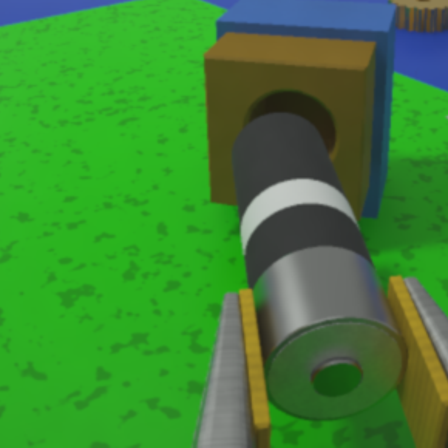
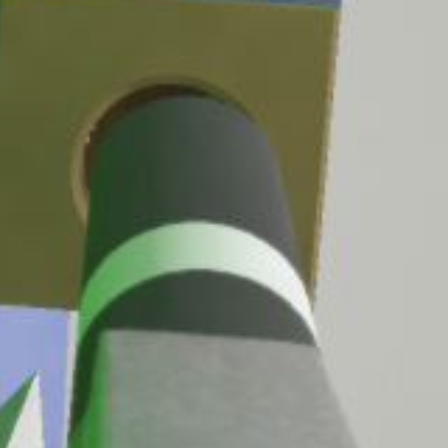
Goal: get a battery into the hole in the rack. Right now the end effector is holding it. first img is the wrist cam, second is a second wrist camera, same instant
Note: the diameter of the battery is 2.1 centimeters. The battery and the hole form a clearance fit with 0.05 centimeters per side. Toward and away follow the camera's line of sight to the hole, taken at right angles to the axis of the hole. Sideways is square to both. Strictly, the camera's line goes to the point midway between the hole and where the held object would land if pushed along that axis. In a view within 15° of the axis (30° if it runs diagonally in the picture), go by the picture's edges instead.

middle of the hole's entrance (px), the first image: [290, 135]
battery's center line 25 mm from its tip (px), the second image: [191, 293]
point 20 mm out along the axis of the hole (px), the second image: [176, 185]
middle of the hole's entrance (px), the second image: [170, 173]

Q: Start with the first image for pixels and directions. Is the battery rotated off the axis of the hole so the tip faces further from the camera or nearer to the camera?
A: further

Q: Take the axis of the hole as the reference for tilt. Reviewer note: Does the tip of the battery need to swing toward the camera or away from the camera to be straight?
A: The tip needs to swing 10° toward the camera.
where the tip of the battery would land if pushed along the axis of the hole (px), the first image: [290, 130]
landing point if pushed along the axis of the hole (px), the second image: [179, 175]

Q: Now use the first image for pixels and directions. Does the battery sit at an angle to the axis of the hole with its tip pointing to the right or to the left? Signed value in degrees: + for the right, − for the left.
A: -18

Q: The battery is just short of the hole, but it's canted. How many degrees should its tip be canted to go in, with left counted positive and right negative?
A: -18°
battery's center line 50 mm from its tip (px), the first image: [313, 289]
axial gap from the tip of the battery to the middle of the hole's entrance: 12.9 mm
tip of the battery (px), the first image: [277, 154]
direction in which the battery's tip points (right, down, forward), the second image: [0.04, -0.40, 0.91]
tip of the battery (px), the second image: [184, 182]
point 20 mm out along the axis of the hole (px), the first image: [269, 174]

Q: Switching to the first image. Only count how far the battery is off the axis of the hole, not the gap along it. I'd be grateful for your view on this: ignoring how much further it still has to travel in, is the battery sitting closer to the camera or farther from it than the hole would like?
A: closer

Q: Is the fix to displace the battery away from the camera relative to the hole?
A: Yes
